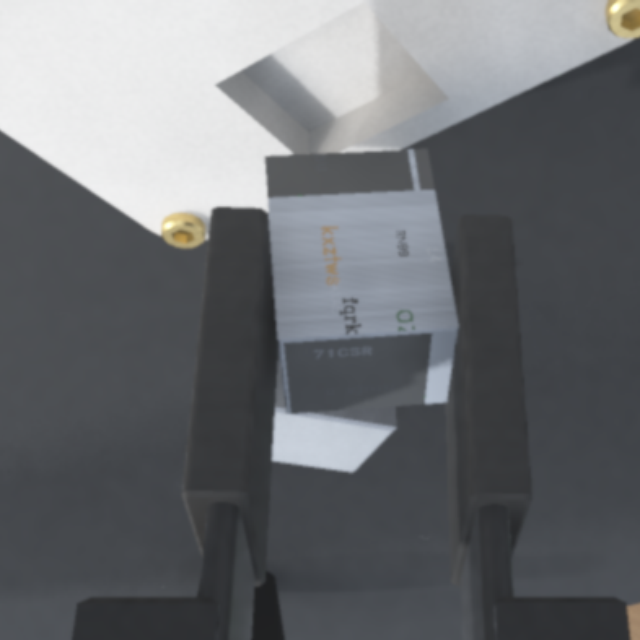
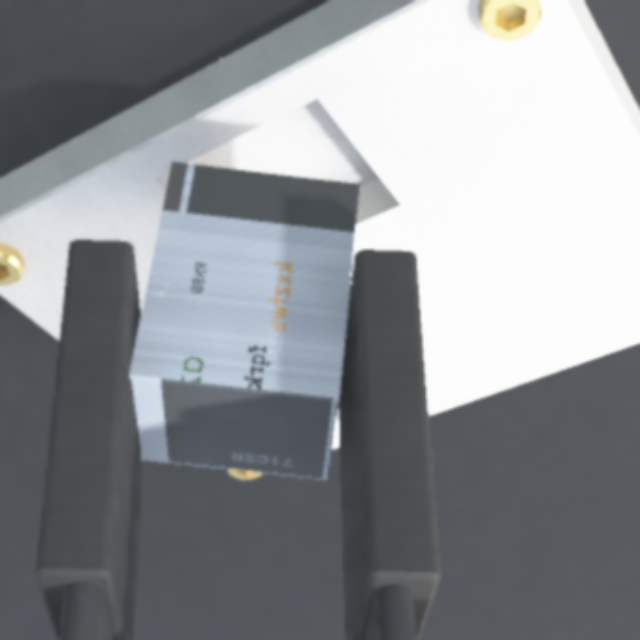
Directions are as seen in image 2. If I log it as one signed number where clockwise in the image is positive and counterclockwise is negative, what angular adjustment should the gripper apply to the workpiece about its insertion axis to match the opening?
-36°
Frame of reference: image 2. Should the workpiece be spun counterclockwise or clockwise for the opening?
Counterclockwise
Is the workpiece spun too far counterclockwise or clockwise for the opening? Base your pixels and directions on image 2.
Clockwise
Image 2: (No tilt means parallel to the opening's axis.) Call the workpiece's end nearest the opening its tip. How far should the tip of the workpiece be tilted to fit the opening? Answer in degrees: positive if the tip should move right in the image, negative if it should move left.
-4°
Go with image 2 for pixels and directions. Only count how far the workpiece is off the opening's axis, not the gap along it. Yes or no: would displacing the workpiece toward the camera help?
No
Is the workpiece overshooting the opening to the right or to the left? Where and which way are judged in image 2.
left
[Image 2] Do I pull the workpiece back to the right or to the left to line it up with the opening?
right
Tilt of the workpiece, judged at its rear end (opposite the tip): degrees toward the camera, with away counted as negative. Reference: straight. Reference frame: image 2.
-4°
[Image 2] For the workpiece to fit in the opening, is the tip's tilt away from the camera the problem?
No
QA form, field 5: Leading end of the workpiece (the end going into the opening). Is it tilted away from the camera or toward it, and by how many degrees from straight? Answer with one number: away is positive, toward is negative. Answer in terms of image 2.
-4°
